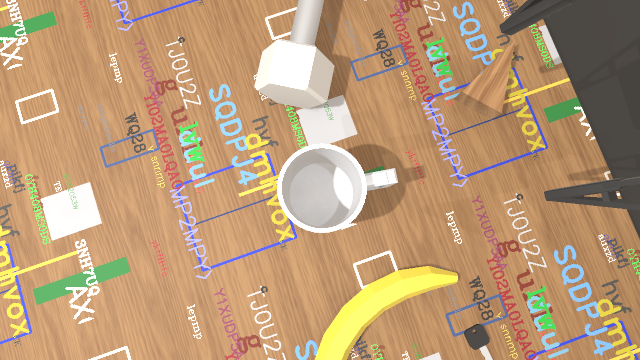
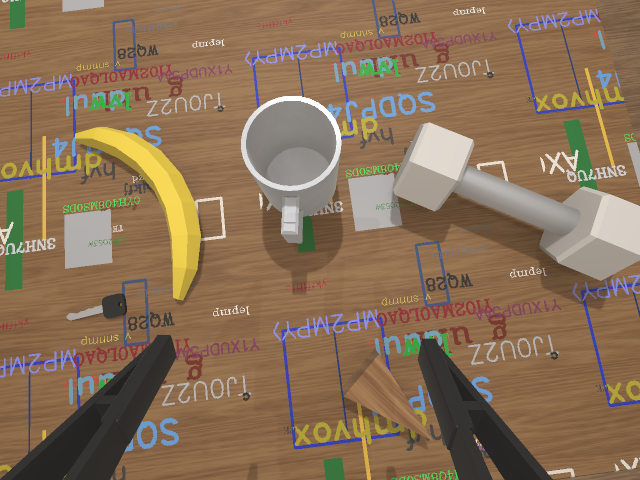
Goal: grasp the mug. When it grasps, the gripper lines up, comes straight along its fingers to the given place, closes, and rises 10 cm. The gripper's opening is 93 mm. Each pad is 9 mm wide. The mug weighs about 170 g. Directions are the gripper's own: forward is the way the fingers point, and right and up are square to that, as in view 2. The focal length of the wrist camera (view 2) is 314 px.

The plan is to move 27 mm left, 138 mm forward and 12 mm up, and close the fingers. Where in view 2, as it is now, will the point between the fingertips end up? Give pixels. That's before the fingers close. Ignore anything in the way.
[275, 197]

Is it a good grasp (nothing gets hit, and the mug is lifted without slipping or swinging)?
Yes.

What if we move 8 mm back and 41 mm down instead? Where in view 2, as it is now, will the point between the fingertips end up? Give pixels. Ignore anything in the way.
[297, 435]

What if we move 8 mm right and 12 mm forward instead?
[317, 325]
